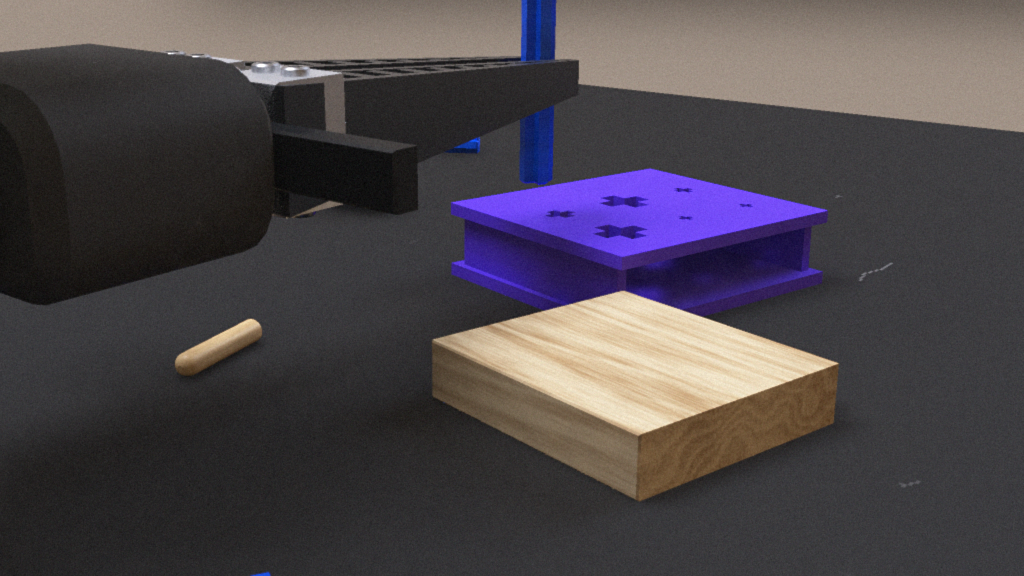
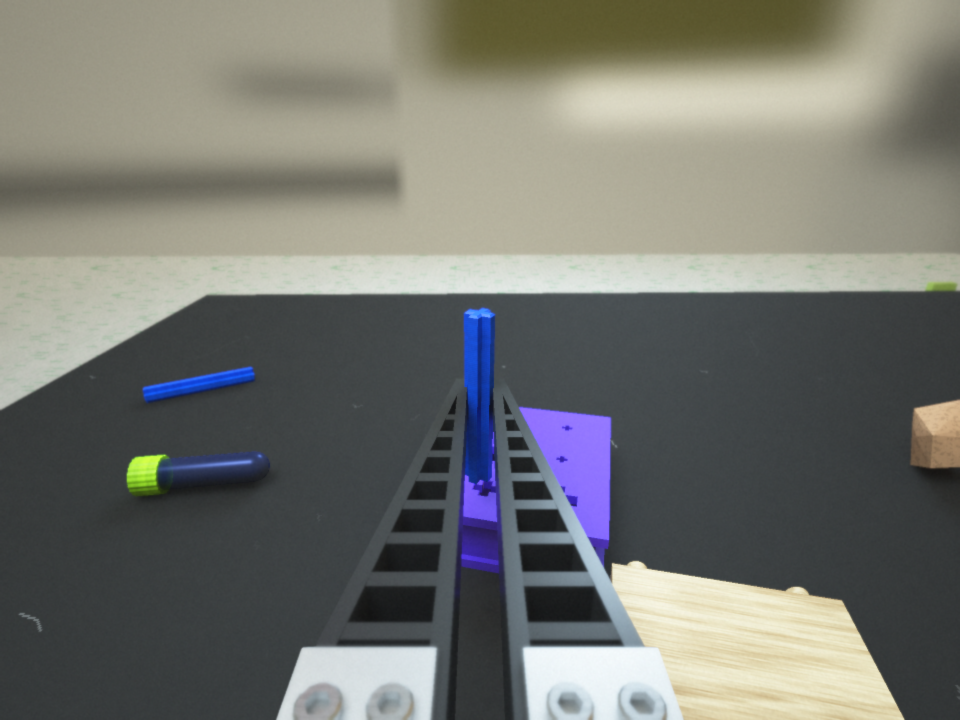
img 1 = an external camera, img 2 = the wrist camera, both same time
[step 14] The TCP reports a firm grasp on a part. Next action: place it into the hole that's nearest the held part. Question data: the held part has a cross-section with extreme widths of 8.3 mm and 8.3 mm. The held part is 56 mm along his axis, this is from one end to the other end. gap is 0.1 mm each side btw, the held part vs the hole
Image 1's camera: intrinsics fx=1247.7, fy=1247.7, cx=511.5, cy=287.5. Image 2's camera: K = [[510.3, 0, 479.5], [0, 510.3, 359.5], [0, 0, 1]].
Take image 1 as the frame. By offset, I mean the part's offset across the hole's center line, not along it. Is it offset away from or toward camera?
Toward
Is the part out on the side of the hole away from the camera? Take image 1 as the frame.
No
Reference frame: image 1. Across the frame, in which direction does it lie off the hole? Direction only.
left
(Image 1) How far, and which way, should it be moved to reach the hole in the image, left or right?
6.4 mm right
